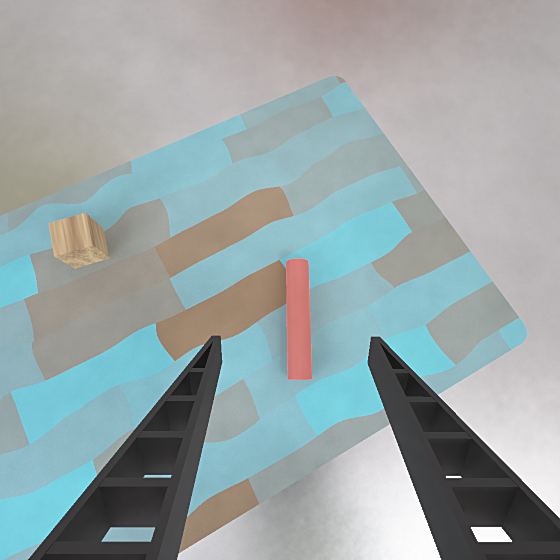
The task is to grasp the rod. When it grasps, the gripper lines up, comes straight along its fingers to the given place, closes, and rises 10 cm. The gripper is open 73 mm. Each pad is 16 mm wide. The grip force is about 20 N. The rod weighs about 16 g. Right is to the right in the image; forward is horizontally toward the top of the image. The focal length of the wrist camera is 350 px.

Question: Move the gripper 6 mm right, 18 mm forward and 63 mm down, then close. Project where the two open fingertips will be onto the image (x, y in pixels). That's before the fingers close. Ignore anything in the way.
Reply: [244, 331] and [351, 331]

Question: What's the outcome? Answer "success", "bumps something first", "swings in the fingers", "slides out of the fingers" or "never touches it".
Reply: success

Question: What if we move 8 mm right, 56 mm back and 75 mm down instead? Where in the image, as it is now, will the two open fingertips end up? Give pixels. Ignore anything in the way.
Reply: [246, 448] and [357, 448]

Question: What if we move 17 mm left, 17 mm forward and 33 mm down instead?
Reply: [203, 325] and [325, 326]
